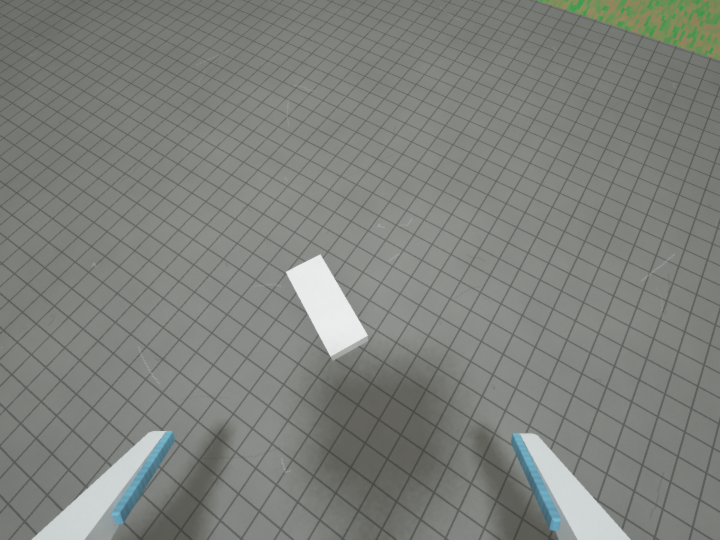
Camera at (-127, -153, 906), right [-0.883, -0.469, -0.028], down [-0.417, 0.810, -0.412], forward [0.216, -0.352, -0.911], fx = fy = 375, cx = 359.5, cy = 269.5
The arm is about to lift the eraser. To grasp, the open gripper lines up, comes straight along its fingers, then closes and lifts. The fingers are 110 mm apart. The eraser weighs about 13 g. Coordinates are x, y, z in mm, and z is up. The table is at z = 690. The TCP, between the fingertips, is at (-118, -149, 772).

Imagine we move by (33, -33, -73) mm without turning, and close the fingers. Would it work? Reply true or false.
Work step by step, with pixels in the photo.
Open fingertips: (229, 348) and (426, 348)
Their height above the table: 9 mm
Way in: clear.
The fingers overlap it by 6 mm from their tips.
They meet a corner or a slope.
That's too steep for friction to hold.
Answer: false
